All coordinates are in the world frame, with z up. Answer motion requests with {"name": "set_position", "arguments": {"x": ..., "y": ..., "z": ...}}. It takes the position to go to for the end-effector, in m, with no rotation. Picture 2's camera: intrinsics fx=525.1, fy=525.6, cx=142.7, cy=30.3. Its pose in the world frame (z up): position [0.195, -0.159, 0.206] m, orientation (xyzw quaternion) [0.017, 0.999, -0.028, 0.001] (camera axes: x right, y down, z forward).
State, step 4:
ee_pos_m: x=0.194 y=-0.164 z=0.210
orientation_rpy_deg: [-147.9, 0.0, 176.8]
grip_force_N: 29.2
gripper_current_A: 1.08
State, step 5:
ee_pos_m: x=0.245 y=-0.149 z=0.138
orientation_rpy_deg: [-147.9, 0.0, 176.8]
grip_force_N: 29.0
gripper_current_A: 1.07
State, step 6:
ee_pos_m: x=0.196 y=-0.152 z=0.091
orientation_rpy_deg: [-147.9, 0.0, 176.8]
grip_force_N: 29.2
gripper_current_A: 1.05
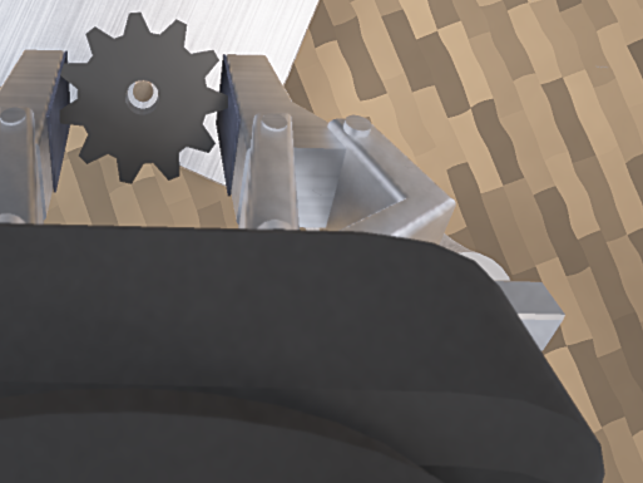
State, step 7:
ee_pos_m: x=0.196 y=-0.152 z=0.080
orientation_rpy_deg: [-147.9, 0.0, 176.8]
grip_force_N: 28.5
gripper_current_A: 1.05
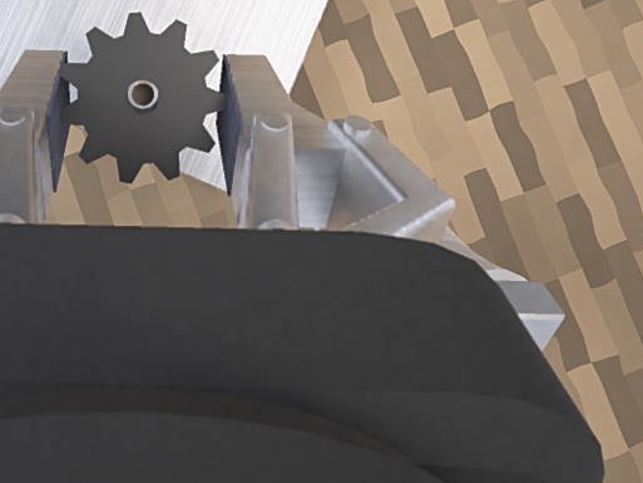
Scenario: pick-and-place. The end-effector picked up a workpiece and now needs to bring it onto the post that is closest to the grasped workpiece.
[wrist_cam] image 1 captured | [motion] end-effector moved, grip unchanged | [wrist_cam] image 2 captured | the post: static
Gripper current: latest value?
1.05 A
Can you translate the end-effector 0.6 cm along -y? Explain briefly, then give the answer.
Now at x=0.196 y=-0.152 z=0.080
Move by x=0.000 y=-0.006 z=0.000
x: 0.196 + 0.000 = 0.196
y: -0.152 - 0.006 = -0.158
z: 0.080 + 0.000 = 0.080
=> {"name": "set_position", "arguments": {"x": 0.196, "y": -0.158, "z": 0.080}}
